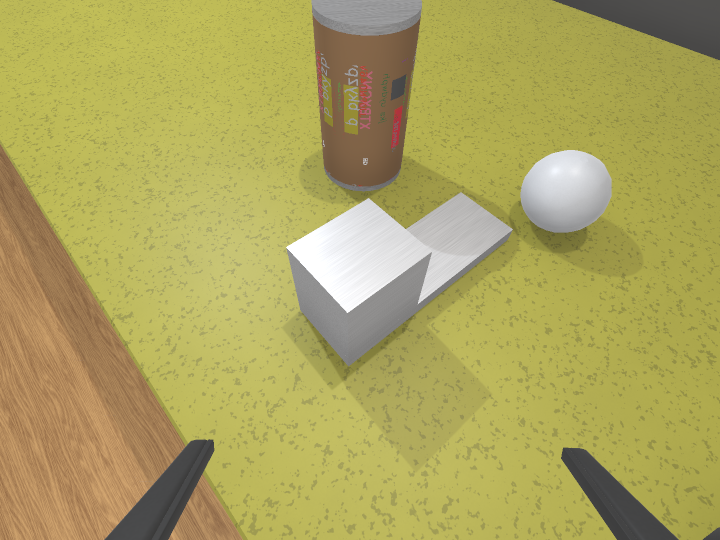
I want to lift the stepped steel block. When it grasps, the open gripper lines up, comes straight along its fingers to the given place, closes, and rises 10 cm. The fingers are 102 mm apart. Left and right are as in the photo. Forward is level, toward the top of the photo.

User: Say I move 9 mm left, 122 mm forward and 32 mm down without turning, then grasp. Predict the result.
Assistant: It slips out of the fingers as they lift.

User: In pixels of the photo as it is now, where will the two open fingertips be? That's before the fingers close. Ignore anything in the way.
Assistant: (263, 214) and (451, 219)

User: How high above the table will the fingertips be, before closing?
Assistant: 63 mm

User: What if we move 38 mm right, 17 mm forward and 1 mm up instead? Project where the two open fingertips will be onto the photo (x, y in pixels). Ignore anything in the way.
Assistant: (345, 387) and (664, 395)

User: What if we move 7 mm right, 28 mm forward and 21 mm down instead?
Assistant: (265, 374) and (533, 381)

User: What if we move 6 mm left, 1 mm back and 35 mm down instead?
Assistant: (224, 467) and (503, 473)

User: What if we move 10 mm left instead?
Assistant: (179, 444) and (527, 452)

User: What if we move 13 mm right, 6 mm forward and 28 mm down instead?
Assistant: (276, 442) and (556, 448)

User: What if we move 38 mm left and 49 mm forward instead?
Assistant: (138, 300) and (418, 306)

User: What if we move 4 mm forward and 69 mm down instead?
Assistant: (261, 465) and (489, 470)
